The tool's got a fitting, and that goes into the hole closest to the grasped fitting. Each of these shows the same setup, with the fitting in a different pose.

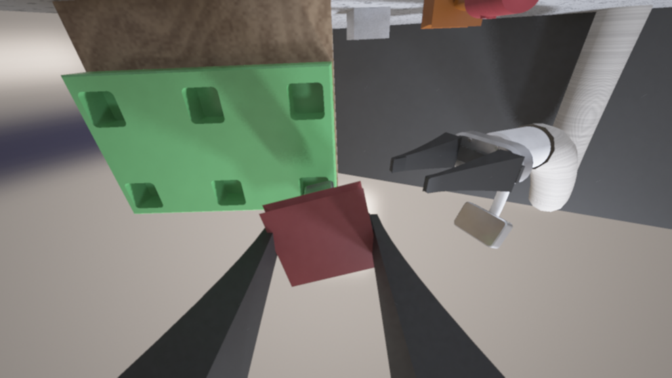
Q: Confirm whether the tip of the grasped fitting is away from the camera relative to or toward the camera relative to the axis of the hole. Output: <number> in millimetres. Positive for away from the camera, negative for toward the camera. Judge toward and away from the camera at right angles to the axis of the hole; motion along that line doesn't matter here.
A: -1
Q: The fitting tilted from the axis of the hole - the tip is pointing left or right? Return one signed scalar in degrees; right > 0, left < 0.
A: -4
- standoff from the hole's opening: 9 mm

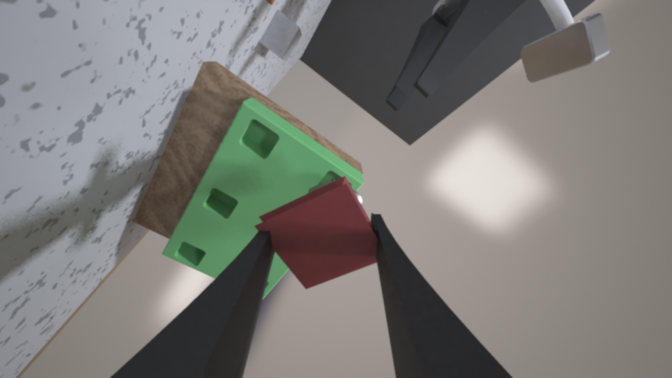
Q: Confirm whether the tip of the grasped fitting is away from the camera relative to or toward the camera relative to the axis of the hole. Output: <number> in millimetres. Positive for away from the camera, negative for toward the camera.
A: -1
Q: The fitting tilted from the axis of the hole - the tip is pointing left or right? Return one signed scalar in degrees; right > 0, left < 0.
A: 0
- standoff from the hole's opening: 14 mm

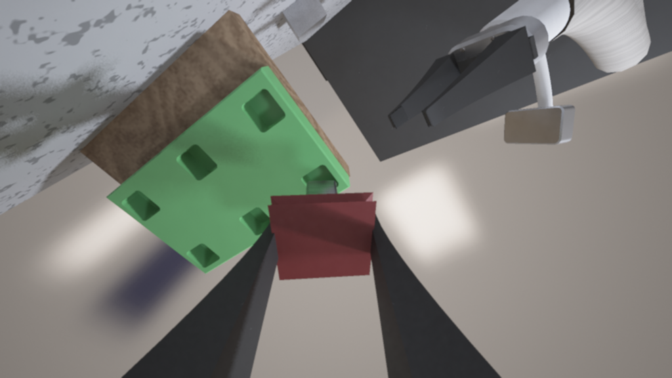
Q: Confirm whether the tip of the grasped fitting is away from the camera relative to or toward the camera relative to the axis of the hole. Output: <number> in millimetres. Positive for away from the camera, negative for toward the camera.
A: 1
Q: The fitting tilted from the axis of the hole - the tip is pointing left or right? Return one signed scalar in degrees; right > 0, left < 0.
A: -3
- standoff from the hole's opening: 16 mm

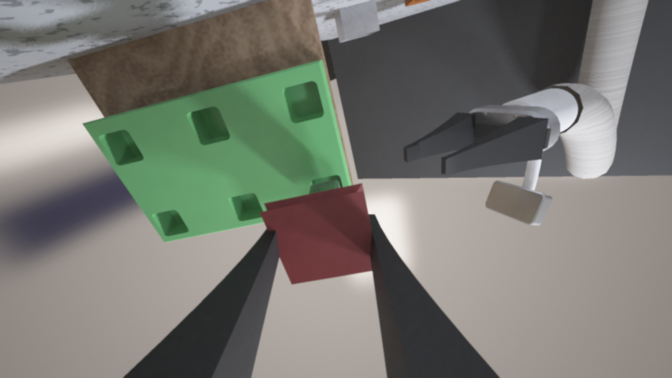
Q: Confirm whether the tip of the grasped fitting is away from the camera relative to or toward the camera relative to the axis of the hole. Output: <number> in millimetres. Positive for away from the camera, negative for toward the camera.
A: 0
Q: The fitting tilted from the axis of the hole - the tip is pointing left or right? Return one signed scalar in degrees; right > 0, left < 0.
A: 0
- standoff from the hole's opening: 6 mm

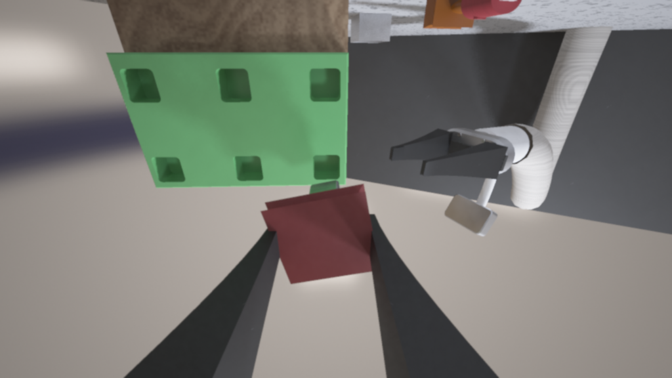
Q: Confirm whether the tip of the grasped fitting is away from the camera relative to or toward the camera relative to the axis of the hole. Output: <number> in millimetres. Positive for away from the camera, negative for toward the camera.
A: 6
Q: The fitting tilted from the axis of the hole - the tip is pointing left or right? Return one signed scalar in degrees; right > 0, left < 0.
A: 2
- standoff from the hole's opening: 39 mm

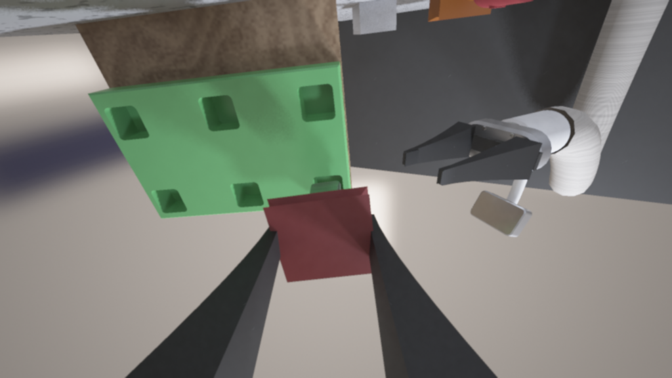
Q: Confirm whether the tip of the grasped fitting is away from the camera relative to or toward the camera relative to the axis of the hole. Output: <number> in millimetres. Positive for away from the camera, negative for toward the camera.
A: -3
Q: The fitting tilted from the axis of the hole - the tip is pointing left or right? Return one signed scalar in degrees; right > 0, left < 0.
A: -1
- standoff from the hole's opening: 13 mm

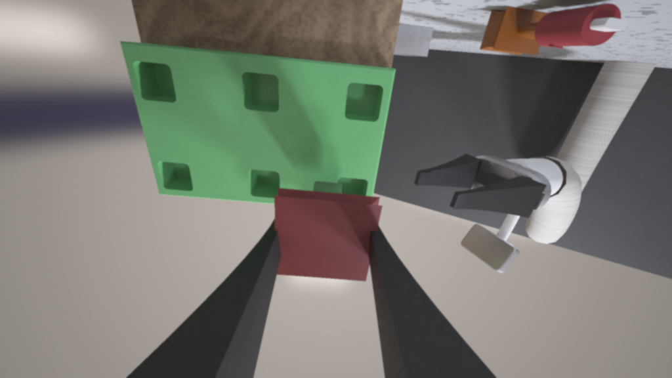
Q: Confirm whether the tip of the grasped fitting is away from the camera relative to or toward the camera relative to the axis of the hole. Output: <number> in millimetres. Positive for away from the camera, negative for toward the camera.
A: -2
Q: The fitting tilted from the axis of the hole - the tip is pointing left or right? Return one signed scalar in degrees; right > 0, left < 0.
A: -1
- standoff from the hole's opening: 7 mm
